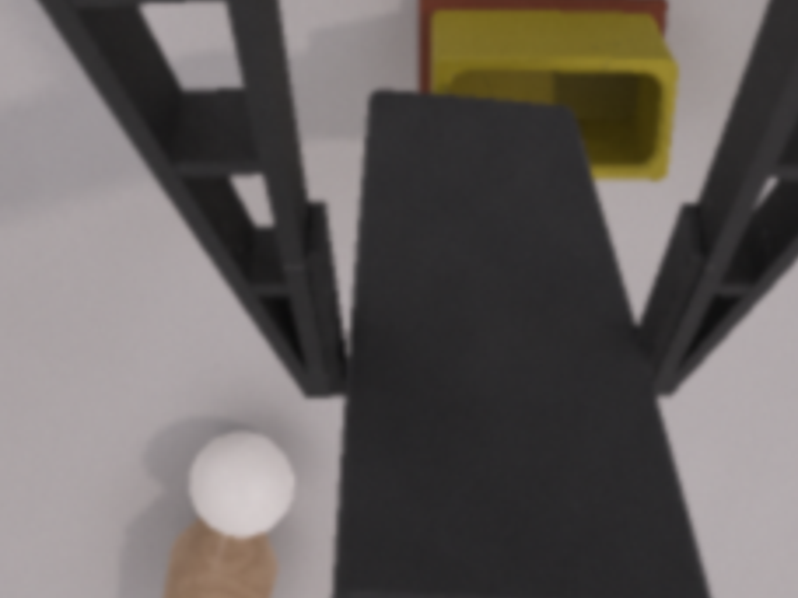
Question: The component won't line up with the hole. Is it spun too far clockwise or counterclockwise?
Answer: It's spun 6° too far clockwise.
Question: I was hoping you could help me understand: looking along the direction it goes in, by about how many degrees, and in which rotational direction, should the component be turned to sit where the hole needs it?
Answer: 6° counterclockwise
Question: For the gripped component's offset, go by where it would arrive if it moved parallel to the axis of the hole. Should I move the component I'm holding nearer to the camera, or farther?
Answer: I should move it farther.
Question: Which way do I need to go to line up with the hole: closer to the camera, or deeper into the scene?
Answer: Deeper into the scene.
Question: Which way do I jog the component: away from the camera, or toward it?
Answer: away
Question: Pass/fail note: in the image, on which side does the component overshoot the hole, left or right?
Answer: Left
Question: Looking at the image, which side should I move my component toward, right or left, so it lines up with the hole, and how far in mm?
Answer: Right, 14.3 mm
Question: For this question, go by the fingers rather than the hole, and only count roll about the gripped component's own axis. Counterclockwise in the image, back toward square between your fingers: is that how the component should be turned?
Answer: Yes
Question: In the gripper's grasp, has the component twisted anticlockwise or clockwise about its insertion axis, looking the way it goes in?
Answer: Clockwise
